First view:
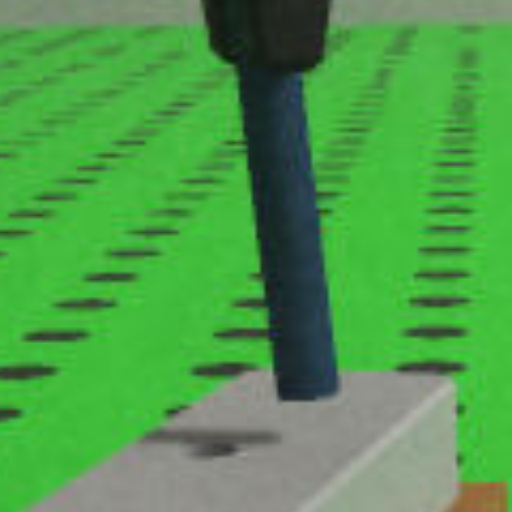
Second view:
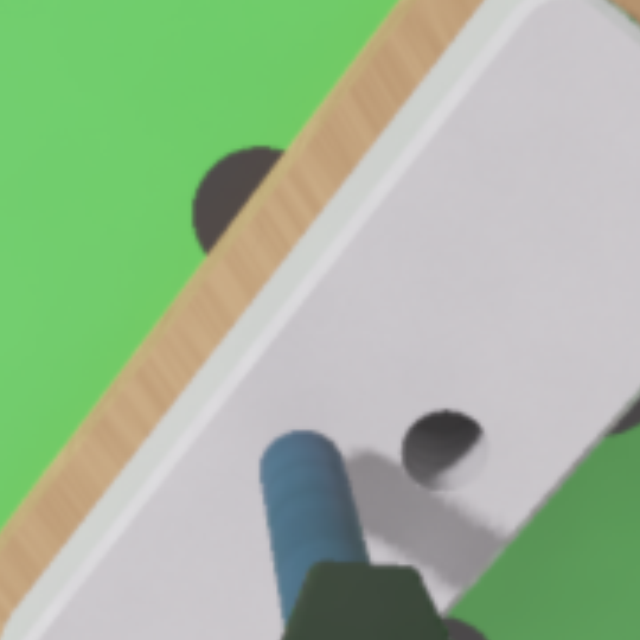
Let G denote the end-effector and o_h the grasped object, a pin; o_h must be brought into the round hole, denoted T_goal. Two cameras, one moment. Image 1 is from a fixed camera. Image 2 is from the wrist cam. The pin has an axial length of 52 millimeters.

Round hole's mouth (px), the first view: (205,450)
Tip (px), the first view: (308,393)
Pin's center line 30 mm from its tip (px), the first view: (275,128)
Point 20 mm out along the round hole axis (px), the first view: (200,271)
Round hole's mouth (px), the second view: (444,451)
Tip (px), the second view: (301,469)
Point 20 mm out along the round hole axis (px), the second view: (460,552)
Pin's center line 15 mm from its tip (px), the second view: (318,549)
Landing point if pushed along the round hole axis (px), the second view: (302,445)
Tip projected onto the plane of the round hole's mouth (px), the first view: (309,440)
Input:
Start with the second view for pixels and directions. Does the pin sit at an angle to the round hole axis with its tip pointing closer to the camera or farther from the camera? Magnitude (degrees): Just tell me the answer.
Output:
Closer, 1°
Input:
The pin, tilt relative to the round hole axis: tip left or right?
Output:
Left
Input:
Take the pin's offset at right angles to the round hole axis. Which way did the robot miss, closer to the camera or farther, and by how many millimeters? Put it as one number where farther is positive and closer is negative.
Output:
-1.3 mm
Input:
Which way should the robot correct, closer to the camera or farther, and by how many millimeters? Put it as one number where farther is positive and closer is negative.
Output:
+1.3 mm
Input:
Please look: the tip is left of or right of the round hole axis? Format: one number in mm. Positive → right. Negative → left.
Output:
-12.0
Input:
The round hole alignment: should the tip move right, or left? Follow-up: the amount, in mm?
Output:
Right, 12.0 mm
